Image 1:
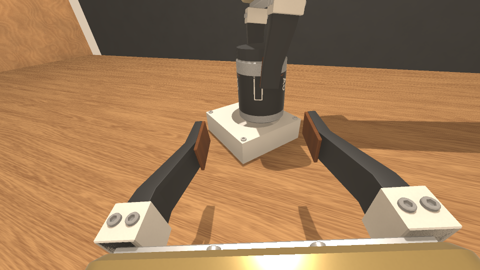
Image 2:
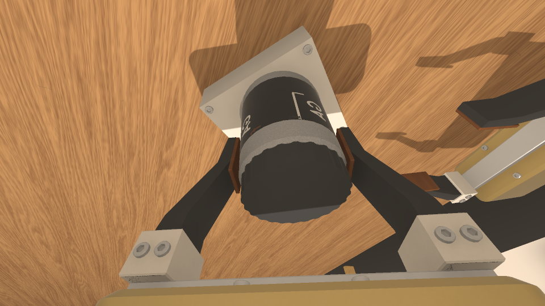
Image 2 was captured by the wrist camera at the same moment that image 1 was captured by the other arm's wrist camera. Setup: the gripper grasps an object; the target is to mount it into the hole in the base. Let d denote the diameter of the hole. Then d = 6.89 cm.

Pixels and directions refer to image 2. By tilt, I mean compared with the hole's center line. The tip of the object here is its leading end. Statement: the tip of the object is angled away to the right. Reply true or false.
true
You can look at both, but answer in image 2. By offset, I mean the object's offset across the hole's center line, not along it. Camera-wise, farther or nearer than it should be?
Nearer
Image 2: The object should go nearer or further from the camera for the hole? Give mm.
Further, 7.5 mm.
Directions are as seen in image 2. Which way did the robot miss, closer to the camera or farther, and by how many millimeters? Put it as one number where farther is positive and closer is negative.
-7.5 mm
